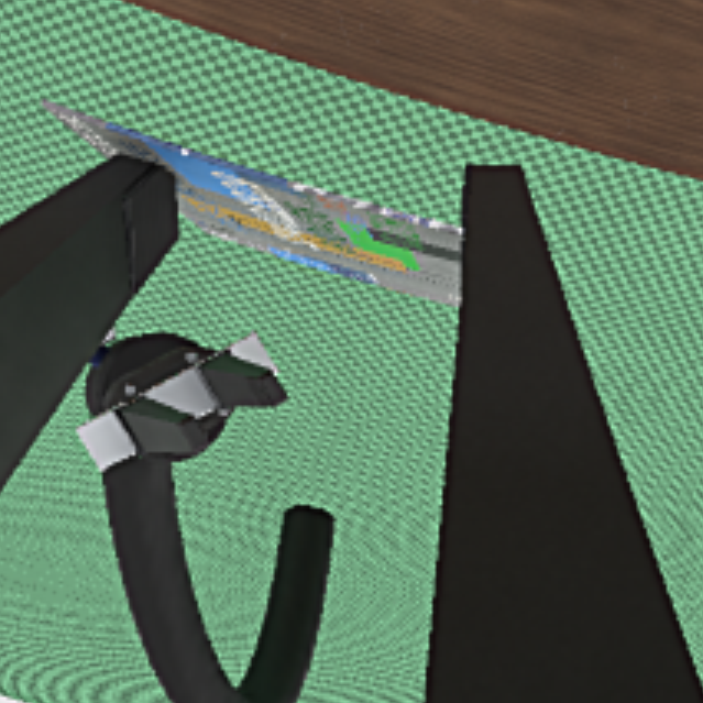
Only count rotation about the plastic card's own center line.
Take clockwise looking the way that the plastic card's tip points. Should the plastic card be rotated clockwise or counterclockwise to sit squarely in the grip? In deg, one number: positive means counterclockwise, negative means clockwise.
14
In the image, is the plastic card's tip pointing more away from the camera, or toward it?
away
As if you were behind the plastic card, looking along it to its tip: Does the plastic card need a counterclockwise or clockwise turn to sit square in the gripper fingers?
counterclockwise
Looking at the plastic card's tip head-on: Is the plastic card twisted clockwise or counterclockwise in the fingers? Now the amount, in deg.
14 degrees counterclockwise
